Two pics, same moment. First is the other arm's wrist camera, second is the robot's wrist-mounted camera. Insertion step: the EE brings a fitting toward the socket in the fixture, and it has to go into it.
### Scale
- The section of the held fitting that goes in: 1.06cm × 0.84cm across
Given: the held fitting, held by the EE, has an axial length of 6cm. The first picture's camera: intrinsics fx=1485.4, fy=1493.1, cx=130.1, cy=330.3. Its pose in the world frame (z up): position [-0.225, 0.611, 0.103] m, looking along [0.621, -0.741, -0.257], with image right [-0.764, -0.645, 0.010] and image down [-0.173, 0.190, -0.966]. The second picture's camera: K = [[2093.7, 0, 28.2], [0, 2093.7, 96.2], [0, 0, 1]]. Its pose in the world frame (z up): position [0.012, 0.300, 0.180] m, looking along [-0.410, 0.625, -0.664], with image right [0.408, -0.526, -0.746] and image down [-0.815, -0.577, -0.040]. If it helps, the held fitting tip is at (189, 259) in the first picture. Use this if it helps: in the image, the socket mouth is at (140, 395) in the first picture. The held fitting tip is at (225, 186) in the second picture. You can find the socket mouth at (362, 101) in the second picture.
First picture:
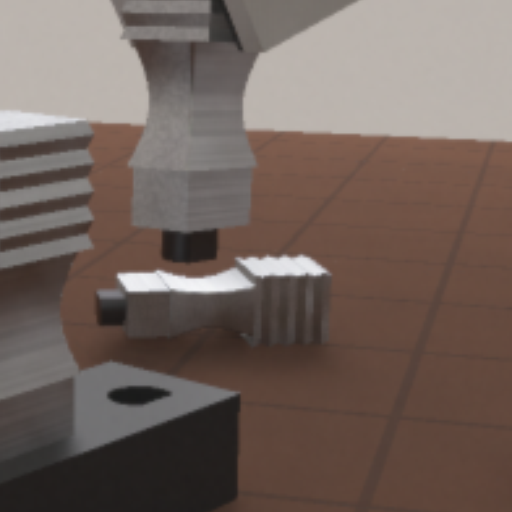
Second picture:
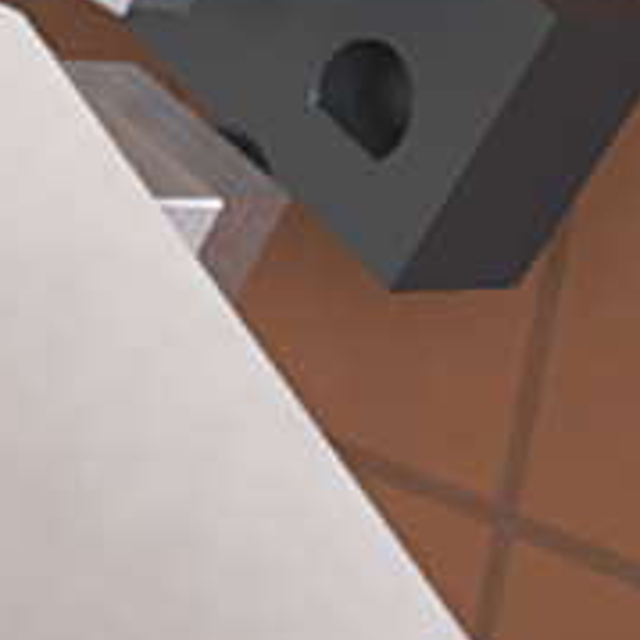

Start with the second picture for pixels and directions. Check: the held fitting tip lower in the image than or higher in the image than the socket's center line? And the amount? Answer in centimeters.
lower, 0.8 cm

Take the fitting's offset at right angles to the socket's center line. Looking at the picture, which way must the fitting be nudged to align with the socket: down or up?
Up

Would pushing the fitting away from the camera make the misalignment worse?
No

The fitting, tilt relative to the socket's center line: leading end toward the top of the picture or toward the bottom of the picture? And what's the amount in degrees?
up, 1°

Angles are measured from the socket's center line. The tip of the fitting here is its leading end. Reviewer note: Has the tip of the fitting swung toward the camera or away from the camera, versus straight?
The tip has swung 5° away from the camera.

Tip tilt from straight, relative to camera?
5° away from the camera.

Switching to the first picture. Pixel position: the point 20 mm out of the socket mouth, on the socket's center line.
(141, 289)

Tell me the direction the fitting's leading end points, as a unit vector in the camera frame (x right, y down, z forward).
[-0.03, 0.98, 0.18]

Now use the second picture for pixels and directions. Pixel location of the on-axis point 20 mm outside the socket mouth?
(220, 92)

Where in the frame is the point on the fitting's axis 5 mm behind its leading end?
(189, 187)

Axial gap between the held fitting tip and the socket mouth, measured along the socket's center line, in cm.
2.5 cm

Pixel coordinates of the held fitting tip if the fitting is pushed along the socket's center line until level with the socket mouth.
(403, 189)

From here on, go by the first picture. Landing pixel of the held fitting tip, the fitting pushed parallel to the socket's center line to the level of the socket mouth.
(187, 389)

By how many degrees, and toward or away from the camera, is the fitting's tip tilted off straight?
5 degrees, toward the camera.
